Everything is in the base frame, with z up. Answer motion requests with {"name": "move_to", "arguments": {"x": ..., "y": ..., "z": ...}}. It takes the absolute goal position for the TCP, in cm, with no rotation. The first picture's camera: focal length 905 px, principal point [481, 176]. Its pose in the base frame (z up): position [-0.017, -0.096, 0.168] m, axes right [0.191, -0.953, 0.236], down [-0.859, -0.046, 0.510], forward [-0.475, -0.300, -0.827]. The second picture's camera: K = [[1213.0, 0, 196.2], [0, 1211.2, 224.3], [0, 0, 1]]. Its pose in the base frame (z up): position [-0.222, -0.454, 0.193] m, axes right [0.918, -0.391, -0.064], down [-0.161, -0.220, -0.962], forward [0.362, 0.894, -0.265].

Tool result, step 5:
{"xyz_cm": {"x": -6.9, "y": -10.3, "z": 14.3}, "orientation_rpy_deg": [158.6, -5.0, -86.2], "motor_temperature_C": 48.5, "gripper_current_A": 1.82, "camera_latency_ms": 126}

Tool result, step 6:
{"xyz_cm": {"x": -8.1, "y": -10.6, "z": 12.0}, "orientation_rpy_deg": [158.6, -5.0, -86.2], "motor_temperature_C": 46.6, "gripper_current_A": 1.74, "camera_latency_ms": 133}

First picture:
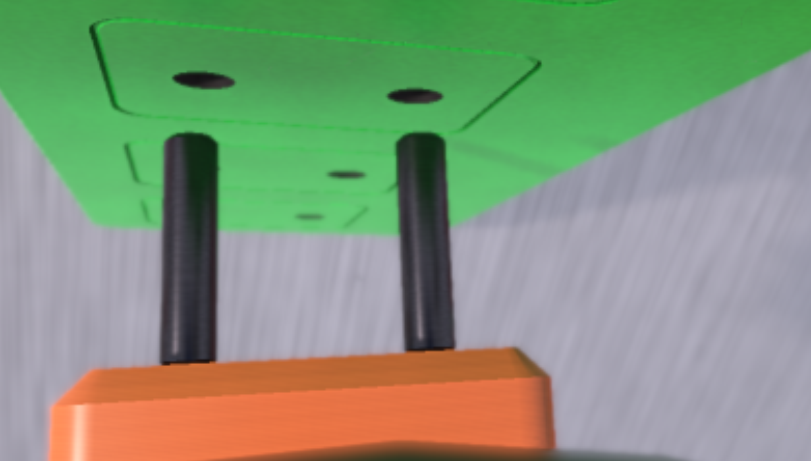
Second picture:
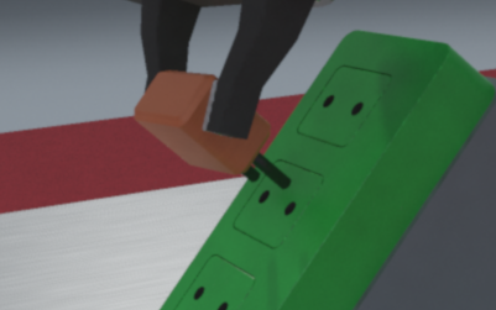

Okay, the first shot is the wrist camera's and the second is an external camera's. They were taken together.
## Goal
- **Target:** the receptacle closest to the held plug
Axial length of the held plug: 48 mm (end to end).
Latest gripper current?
1.74 A

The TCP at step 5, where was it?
{"x": -6.9, "y": -10.3, "z": 14.3}

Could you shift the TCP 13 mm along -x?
{"name": "move_to", "arguments": {"x": -9.4, "y": -10.6, "z": 12.0}}

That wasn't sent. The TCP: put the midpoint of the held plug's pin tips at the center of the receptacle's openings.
{"name": "move_to", "arguments": {"x": -8.0, "y": -10.7, "z": 11.3}}
